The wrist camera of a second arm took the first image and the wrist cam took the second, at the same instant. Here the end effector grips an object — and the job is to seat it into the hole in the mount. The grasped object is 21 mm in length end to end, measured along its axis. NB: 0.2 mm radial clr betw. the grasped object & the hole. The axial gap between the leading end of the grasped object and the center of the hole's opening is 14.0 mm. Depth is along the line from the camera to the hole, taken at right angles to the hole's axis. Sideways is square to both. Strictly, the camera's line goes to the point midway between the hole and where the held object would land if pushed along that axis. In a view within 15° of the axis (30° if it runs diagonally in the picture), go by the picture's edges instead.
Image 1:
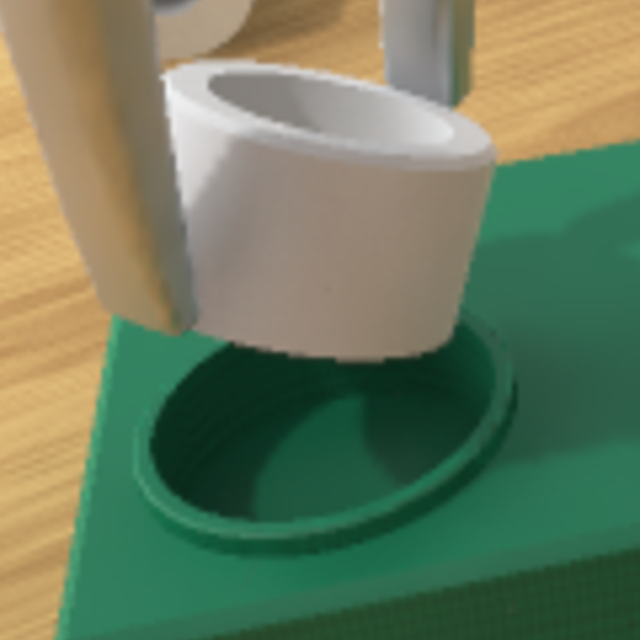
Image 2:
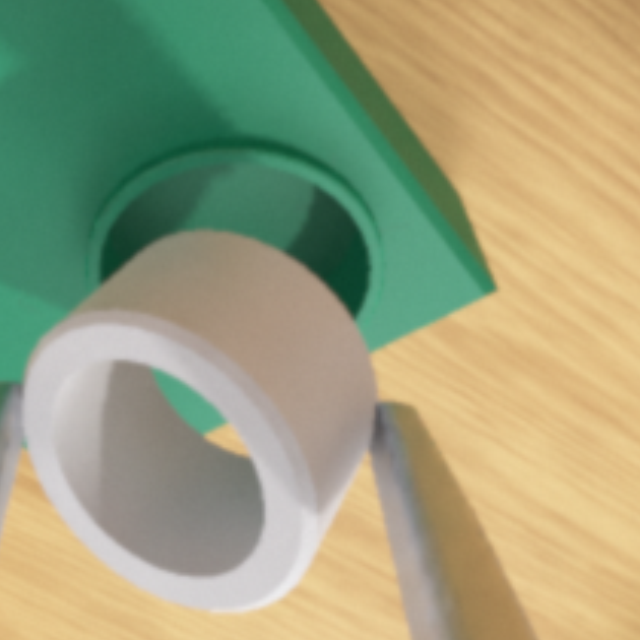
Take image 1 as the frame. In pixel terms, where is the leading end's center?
(284, 295)
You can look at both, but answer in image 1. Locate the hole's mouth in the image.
(325, 403)
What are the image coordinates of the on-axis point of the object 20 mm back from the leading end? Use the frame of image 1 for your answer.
(329, 119)
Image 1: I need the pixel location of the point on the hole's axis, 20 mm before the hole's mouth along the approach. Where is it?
(294, 255)
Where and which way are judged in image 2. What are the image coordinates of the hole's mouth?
(233, 277)
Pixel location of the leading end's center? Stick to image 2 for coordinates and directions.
(235, 365)
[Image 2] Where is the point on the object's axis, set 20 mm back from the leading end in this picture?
(158, 461)
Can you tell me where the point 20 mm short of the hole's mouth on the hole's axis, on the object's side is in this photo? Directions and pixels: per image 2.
(238, 385)
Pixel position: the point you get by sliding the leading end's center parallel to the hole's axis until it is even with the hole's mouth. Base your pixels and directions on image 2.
(232, 291)
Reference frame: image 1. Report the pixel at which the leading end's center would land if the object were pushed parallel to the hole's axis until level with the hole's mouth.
(306, 398)
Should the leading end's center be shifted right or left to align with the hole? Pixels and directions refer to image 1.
Right
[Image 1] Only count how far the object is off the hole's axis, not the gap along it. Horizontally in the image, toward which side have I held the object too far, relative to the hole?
The left.
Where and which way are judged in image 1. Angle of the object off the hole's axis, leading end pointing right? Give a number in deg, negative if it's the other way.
-25
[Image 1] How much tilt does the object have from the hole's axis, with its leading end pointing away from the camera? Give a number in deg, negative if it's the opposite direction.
-14
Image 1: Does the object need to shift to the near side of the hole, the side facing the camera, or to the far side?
near
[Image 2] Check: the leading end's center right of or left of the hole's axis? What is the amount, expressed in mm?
0 mm
